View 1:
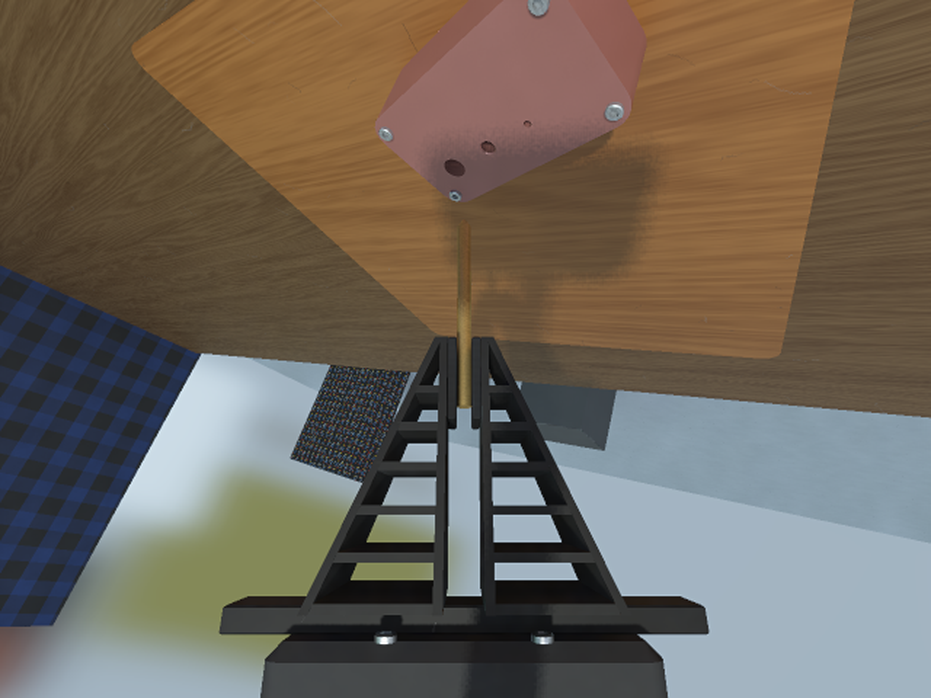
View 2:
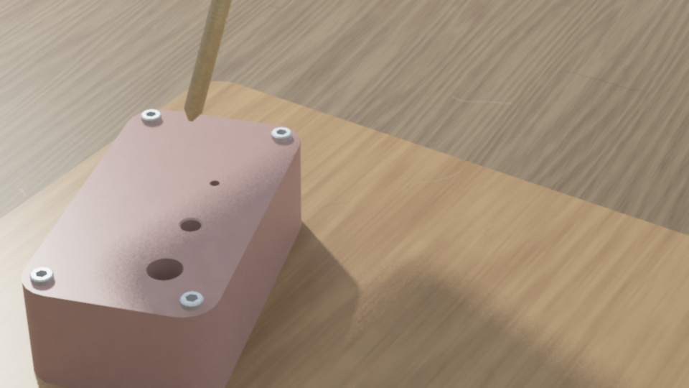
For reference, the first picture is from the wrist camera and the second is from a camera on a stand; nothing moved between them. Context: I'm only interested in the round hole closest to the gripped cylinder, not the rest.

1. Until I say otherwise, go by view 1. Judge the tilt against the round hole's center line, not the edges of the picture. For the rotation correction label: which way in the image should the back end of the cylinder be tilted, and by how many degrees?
Left, 17°

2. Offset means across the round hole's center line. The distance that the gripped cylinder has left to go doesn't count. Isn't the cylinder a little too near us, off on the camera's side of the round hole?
No

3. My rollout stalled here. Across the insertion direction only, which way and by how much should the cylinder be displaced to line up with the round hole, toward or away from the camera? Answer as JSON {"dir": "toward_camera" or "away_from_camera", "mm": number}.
{"dir": "toward_camera", "mm": 1.9}

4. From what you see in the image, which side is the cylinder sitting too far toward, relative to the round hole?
The right

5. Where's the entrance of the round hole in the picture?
(487, 148)

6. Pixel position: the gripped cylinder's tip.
(464, 220)

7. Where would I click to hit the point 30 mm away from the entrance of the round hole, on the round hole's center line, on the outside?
(461, 217)

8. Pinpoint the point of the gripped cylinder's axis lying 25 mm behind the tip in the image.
(464, 288)

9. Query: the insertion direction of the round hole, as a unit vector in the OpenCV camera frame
[0.30, -0.90, 0.33]

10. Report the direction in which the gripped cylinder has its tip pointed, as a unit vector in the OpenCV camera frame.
[0.00, -0.94, 0.34]

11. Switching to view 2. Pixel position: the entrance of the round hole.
(190, 224)

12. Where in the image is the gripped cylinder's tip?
(190, 120)

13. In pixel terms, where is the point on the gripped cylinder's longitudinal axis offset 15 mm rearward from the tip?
(206, 59)

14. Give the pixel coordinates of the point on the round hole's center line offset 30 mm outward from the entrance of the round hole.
(184, 114)

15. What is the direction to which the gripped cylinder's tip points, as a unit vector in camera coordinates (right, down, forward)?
[-0.27, 0.87, 0.42]

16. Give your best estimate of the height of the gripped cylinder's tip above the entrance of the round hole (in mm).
29.6

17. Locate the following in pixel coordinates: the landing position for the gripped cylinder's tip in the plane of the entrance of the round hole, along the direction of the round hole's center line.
(196, 228)

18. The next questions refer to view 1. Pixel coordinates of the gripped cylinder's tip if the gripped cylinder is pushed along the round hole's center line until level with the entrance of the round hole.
(489, 153)

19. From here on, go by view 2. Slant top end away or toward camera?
toward

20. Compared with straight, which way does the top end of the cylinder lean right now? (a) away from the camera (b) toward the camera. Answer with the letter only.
a

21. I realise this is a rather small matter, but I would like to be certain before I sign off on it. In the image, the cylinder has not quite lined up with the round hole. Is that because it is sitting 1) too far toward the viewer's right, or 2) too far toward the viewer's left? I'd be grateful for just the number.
1

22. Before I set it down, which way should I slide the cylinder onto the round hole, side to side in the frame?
Left
